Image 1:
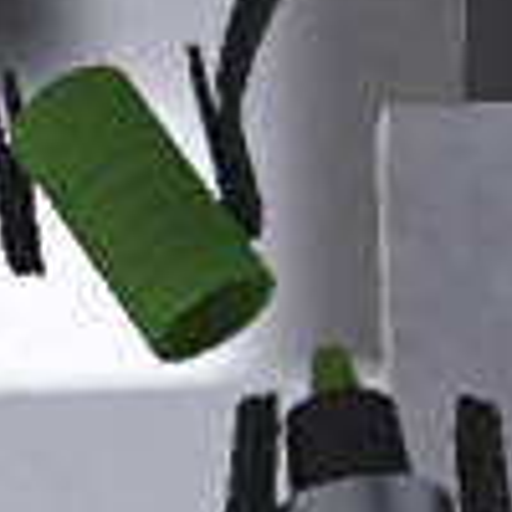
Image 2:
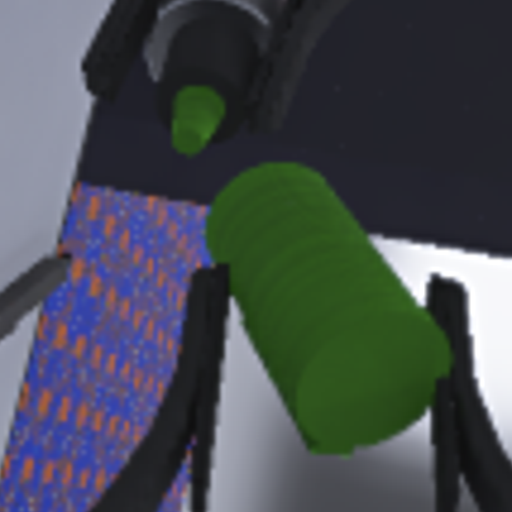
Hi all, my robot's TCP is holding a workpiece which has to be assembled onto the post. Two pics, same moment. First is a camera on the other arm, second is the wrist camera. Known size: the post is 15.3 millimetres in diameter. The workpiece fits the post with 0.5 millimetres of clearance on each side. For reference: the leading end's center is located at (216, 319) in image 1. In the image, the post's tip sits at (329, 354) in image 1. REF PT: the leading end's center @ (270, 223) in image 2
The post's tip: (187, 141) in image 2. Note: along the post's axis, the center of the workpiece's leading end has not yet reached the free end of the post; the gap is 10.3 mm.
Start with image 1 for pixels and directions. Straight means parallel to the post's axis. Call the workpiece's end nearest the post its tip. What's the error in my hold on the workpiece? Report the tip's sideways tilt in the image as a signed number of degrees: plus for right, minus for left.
26°

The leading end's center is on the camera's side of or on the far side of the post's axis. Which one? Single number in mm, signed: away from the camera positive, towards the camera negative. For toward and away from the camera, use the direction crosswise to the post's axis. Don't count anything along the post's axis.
4.1

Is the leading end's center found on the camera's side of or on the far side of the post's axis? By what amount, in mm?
Far side, 4.1 mm

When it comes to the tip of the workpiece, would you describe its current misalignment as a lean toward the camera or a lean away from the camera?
Away
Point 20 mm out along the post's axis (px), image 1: (308, 228)
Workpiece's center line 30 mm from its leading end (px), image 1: (98, 153)
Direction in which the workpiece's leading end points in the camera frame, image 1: [0.57, 0.78, -0.25]
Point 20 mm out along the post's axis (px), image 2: (157, 230)
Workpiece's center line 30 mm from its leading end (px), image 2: (352, 348)
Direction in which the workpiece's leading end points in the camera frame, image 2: [-0.35, -0.54, 0.77]
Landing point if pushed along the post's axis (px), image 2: (280, 178)
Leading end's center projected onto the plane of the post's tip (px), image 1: (223, 386)
